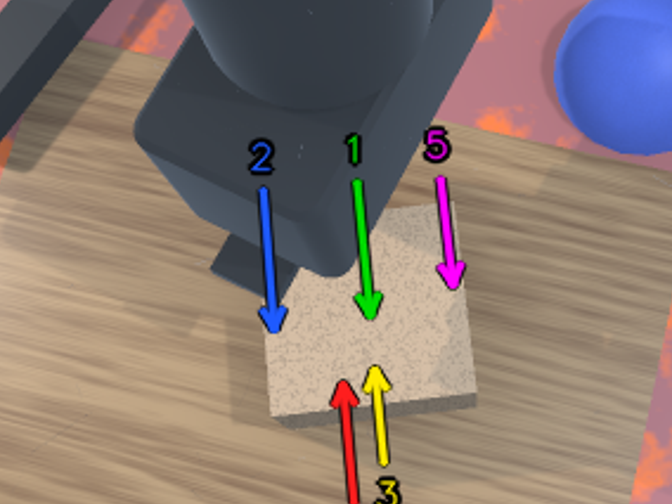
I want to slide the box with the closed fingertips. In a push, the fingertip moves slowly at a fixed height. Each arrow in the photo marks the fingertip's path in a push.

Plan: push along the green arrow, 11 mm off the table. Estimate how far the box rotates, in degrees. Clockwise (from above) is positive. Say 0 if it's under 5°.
0
